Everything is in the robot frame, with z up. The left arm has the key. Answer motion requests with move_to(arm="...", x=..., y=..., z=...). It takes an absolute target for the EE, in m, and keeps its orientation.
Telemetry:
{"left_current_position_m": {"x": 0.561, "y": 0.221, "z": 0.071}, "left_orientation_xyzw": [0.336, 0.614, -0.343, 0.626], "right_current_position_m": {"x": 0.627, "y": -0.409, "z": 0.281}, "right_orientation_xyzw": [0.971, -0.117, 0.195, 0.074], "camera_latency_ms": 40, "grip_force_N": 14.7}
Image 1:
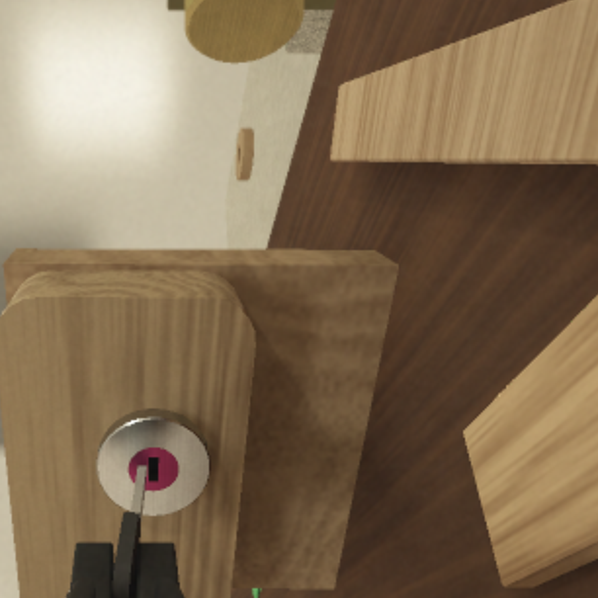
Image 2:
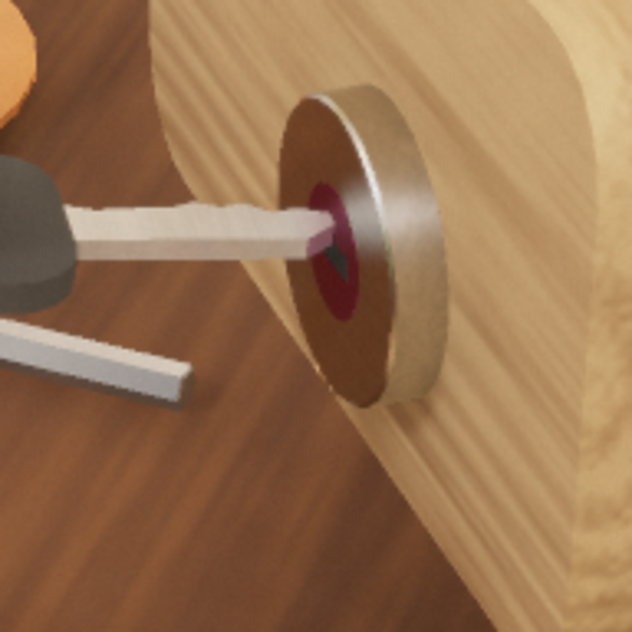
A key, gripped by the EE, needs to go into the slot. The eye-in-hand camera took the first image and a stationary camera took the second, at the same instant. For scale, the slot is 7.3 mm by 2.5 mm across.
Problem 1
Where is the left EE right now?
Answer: {"x": 0.561, "y": 0.221, "z": 0.071}
